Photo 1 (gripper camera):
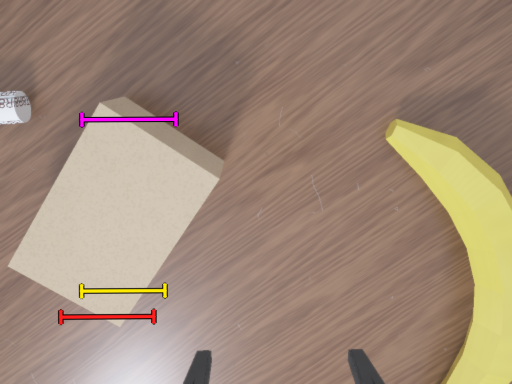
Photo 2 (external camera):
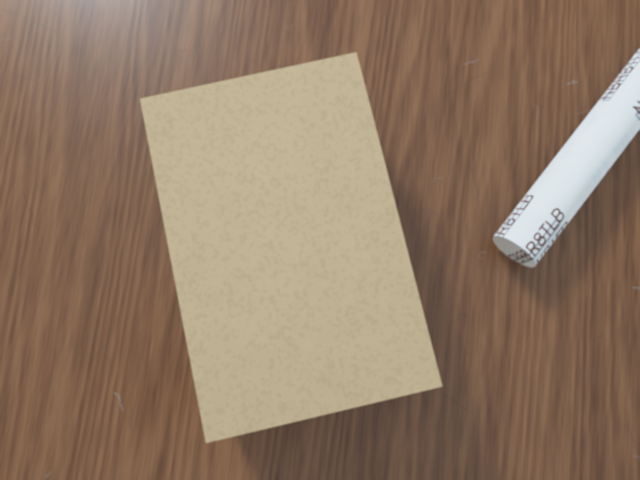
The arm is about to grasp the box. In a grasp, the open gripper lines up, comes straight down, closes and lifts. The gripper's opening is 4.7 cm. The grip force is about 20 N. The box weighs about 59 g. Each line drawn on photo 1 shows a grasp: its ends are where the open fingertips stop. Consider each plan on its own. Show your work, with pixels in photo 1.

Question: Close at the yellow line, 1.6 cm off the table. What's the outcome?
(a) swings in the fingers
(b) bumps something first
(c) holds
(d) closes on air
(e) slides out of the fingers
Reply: Open fingertips: (81, 291) and (165, 290)
Way in: clear.
The fingers overlap it by 2.3 cm from their tips.
They meet a corner or a slope.
That's too steep for friction to hold.
Answer: e

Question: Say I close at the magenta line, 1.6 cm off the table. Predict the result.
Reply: Open fingertips: (81, 119) and (175, 119)
Way in: clear.
The fingers overlap it by 2.3 cm from their tips.
They meet a corner or a slope.
That's too steep for friction to hold.
Answer: It slips out as the fingers close.
